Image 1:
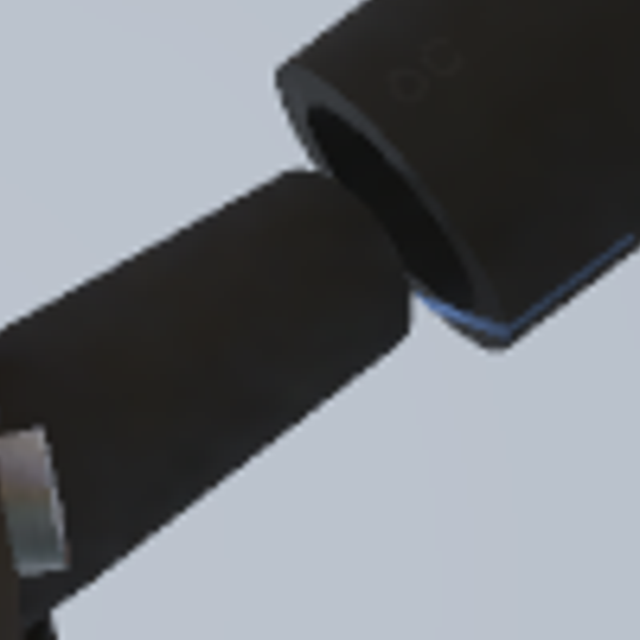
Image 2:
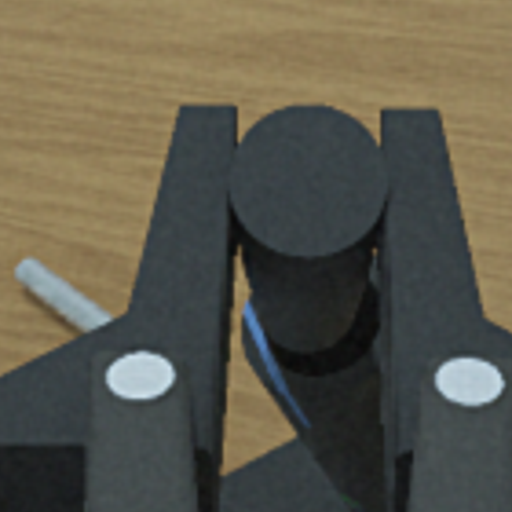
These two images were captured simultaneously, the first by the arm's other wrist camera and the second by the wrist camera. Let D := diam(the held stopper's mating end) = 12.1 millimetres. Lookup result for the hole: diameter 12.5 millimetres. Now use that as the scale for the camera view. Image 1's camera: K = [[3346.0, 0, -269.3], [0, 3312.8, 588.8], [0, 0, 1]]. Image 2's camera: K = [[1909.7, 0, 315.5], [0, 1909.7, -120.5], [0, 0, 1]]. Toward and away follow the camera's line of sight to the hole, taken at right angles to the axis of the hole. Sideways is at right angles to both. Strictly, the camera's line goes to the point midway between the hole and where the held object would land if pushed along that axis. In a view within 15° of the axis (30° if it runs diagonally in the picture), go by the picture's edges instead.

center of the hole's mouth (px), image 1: (390,209)
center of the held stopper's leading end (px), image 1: (336,261)
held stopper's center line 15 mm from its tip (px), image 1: (98,418)
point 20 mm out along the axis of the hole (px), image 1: (52,466)
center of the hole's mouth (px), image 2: (322,318)
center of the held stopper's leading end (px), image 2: (306,302)
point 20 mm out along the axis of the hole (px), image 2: (263,220)
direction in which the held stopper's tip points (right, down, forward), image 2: [-0.01, 0.45, 0.89]
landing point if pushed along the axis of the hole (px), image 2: (315,317)
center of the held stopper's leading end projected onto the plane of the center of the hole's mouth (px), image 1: (394,217)
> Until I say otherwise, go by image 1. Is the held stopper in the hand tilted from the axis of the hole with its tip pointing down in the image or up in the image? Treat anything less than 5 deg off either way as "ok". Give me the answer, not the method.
ok
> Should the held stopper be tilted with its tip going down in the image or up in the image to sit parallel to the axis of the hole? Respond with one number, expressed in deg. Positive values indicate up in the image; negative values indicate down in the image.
3.5
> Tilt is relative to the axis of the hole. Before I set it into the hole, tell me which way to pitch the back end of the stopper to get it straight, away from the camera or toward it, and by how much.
Away from the camera by 20.8°
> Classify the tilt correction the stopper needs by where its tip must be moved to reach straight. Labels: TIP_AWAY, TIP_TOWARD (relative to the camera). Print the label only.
TIP_TOWARD
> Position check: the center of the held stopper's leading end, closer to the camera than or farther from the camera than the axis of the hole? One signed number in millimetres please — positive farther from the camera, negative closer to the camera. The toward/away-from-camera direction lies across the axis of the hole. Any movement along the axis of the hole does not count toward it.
0.6
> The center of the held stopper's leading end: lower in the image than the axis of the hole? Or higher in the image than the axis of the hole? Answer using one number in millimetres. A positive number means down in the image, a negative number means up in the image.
0.4
